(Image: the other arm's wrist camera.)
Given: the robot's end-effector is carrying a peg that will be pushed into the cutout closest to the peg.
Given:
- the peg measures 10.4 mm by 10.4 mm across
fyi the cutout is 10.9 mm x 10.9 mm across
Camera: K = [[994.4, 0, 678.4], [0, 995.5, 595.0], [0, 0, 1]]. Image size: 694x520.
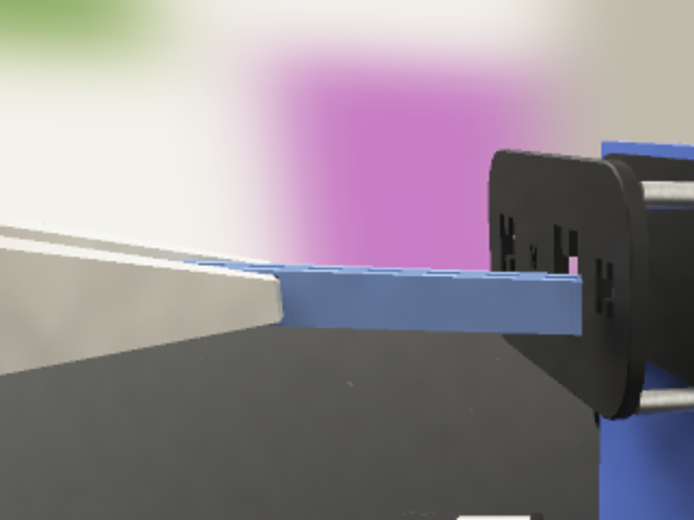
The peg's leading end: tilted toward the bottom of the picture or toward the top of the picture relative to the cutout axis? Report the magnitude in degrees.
3° down
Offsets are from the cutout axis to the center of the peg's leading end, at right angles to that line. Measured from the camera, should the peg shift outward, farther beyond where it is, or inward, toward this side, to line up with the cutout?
Inward
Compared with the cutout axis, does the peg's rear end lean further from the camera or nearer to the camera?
Further
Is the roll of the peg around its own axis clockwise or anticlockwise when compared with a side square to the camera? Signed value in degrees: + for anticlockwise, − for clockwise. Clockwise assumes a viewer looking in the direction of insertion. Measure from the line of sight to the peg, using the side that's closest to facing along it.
-8
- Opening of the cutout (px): (604, 289)
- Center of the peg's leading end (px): (581, 304)
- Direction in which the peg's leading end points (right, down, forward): [0.99, -0.01, 0.13]
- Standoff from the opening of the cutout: 4 mm
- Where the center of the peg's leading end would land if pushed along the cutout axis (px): (599, 304)
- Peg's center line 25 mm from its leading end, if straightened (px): (458, 307)
